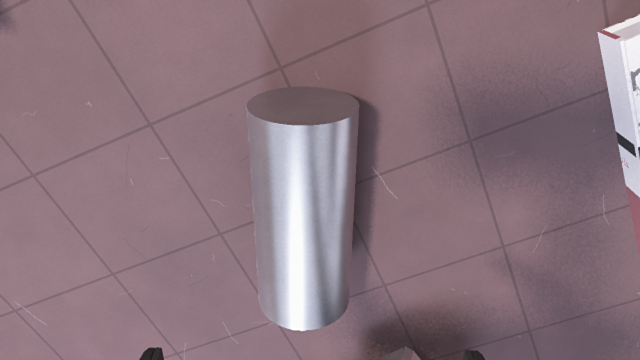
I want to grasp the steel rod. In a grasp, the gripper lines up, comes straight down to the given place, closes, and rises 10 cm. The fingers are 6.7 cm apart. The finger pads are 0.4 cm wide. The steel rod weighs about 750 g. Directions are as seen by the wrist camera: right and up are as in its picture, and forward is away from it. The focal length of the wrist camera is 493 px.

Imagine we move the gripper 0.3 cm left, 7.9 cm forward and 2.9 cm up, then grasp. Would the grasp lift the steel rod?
Yes

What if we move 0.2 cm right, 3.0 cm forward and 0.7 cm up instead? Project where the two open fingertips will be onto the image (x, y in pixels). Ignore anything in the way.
[203, 289] and [438, 292]
